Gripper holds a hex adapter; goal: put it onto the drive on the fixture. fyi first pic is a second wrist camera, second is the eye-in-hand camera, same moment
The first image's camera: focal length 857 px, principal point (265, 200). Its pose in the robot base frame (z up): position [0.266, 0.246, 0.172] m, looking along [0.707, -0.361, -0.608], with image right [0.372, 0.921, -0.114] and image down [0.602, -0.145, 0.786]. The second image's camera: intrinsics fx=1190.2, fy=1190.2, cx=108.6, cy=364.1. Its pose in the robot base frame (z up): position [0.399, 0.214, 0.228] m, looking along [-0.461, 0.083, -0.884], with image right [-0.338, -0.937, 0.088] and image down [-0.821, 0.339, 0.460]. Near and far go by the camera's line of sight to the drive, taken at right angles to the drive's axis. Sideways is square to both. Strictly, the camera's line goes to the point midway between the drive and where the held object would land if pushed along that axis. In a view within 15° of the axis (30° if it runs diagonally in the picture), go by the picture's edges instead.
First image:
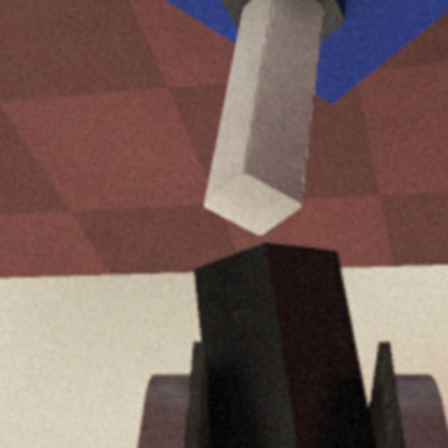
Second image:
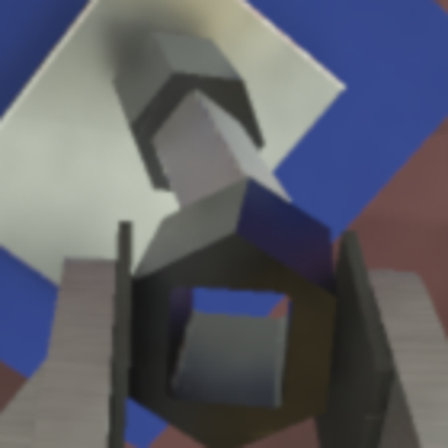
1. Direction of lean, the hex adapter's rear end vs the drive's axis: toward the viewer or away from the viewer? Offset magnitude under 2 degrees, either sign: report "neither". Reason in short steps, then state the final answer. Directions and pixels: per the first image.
If it were straight, the hex adapter would be seen about 58° from end-on
It's seen about 65° from end-on
Its rear end leans 65 - 58 = 7° away from the viewer, so its leading end points toward the viewer
So: away
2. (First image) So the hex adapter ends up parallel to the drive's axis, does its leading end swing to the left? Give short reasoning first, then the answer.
Leading end at (266, 276)
20 mm back along its center line: (290, 439)
If it were straight, that would be at (245, 432)
The difference has a component of 47.1 px to the right
At about 9.17 px/mm, that's 47.1 / 9.17 = 5.1 mm
Its rear end leans asin(5.1 / 20) = 15° that way, so its leading end points to the left
So: no
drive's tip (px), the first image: (252, 205)
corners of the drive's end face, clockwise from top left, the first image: (201, 205), (243, 171), (303, 205), (260, 236)
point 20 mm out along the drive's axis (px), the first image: (230, 342)
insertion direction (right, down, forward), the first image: [0.11, -0.79, 0.61]
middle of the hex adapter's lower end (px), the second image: (242, 269)
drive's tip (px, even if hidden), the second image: (251, 236)
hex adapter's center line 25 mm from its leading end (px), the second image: (227, 343)
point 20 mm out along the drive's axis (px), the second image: (291, 312)
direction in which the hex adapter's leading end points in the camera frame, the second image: [0.15, -0.32, 0.93]
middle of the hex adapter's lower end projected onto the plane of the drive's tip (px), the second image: (225, 233)
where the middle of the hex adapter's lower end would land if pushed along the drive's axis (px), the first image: (275, 209)
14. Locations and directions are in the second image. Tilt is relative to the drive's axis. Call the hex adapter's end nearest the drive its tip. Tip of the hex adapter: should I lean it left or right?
Left.
